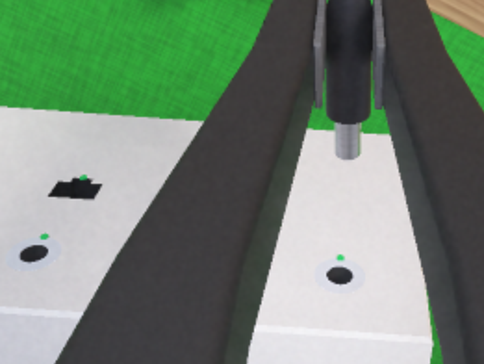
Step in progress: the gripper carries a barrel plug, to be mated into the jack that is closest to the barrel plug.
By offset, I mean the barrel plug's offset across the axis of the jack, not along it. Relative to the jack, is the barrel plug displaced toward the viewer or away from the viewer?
Toward the viewer
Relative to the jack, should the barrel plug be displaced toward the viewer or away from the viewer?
Away from the viewer
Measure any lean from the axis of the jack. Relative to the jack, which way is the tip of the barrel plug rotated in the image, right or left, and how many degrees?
Right, 3 degrees
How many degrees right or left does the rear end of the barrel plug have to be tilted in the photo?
3° right.
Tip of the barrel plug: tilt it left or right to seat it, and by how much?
Left by 3°
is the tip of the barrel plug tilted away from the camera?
yes
